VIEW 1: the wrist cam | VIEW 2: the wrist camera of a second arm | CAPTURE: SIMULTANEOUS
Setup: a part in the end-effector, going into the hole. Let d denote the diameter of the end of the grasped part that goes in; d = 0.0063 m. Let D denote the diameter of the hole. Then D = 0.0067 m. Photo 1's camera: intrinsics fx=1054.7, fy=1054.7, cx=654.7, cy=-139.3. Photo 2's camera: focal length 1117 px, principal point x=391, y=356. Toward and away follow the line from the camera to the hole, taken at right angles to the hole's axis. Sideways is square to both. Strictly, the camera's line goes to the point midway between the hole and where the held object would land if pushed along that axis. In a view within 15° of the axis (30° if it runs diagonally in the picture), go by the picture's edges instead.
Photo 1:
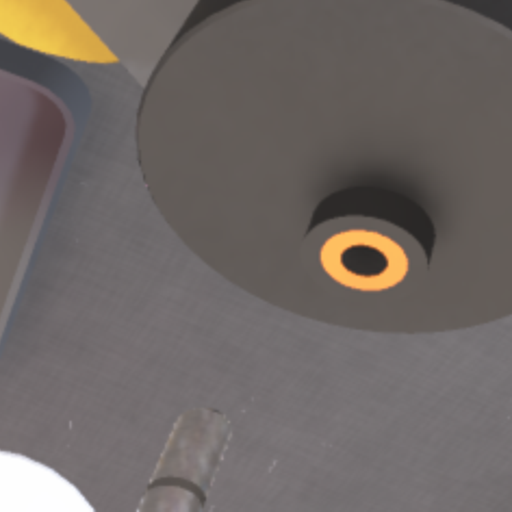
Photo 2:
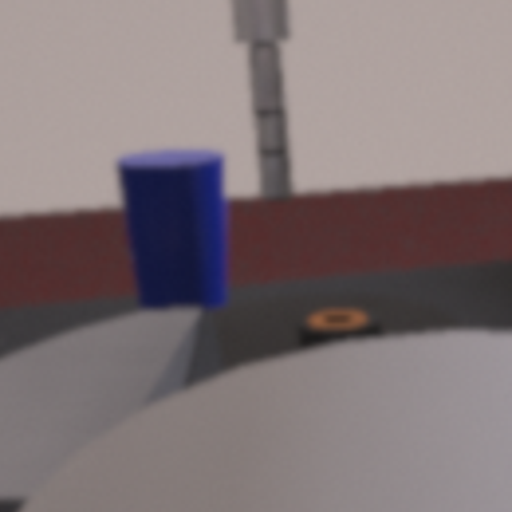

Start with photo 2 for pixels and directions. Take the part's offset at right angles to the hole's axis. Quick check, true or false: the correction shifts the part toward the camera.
False
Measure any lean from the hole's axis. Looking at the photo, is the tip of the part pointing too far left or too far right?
It's pointing too far right.
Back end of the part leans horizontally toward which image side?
Left
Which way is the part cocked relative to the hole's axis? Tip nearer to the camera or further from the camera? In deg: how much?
nearer, 3 deg
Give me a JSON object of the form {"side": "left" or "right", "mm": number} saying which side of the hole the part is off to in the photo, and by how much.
{"side": "left", "mm": 10.9}
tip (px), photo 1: x=207, y=420
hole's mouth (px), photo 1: x=364, y=260
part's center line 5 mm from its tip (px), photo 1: x=190, y=460
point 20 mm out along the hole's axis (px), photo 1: x=323, y=393
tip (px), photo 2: x=277, y=199
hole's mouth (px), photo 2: x=338, y=319
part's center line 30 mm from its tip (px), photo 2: x=263, y=41
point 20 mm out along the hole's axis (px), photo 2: x=333, y=225
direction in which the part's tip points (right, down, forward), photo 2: [0.07, 0.96, 0.27]
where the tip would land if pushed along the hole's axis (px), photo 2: x=285, y=328
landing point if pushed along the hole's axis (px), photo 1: x=281, y=237
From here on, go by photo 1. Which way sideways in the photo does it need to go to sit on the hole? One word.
right
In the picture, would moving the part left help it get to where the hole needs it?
No
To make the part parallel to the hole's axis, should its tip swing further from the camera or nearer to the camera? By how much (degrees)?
nearer, 4 deg
